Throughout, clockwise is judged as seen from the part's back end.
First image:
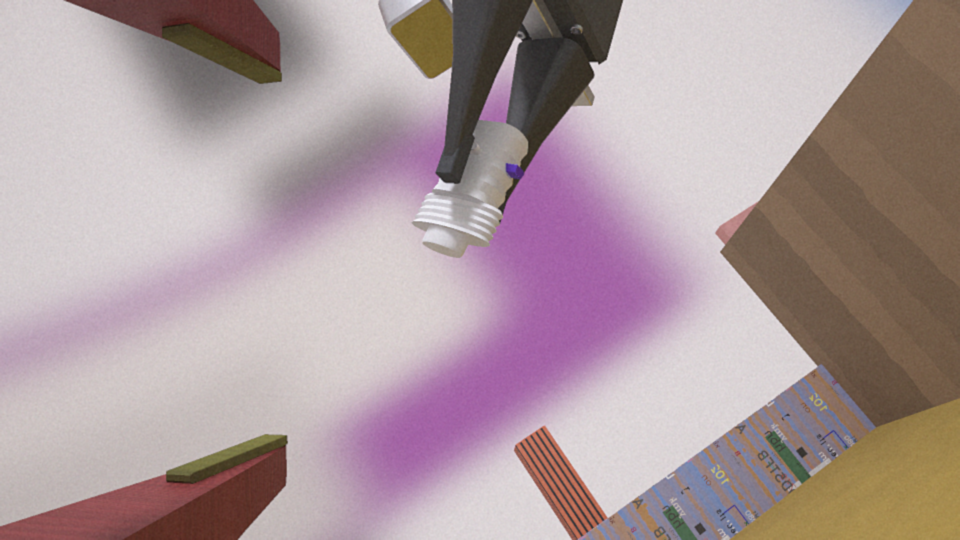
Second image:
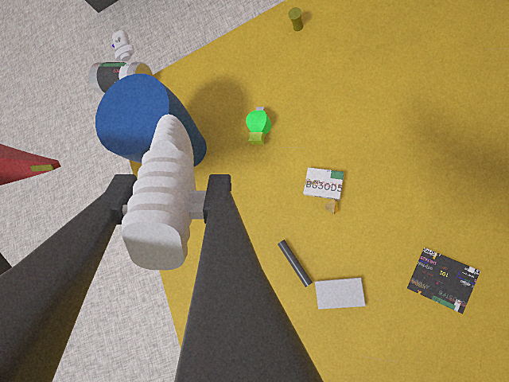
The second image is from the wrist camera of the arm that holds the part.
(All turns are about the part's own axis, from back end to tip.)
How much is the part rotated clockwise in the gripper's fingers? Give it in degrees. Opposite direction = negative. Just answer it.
+2

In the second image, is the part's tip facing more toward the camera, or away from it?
Away

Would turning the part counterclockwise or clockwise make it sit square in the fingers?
Counterclockwise
